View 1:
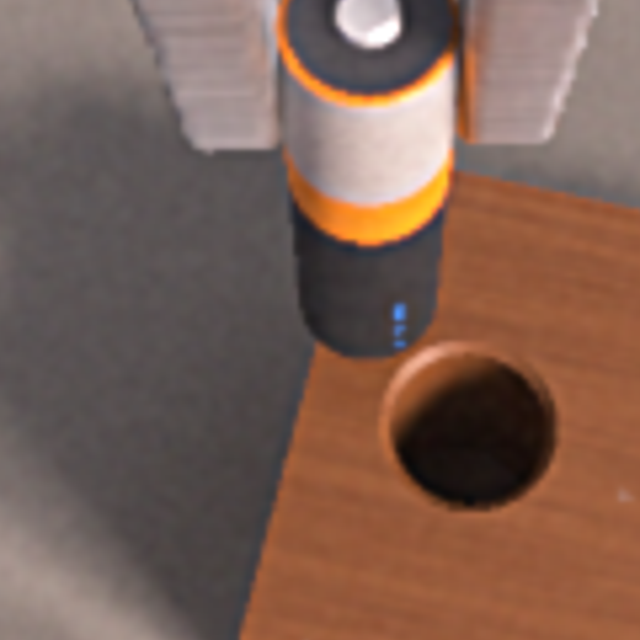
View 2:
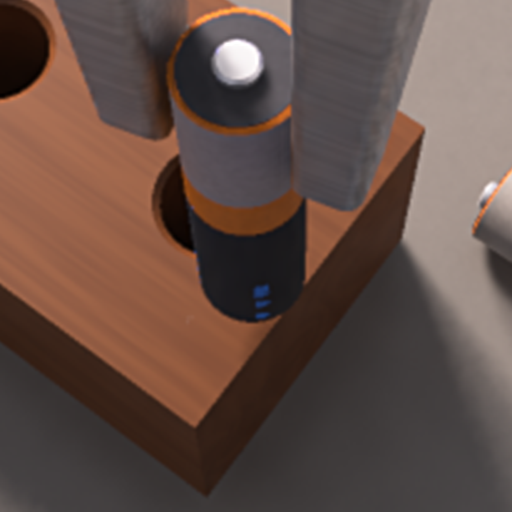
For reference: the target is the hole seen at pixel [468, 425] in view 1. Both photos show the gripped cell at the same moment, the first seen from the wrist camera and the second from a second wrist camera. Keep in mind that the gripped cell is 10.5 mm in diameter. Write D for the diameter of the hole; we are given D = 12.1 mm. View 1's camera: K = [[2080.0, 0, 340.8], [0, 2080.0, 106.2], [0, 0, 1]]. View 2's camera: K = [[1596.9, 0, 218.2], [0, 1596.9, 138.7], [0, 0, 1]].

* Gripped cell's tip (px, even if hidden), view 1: (368, 296)
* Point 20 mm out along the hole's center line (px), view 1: (477, 338)
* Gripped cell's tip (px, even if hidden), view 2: (252, 273)
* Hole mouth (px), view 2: (216, 200)
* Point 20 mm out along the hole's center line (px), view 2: (210, 119)
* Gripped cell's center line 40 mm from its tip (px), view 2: (239, 92)
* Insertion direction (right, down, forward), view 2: [0.03, 0.42, 0.91]
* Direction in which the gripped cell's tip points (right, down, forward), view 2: [0.04, 0.42, 0.91]
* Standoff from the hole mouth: 7 mm
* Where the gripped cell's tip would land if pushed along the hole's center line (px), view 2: (253, 294)
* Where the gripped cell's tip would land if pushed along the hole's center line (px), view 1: (369, 325)
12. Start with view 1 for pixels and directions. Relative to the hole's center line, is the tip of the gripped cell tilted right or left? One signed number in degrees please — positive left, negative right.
1
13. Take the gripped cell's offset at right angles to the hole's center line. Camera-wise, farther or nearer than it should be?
Farther
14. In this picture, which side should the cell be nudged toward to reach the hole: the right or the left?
It should be nudged toward the right.
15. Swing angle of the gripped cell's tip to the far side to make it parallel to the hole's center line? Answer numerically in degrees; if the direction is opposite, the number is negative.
0
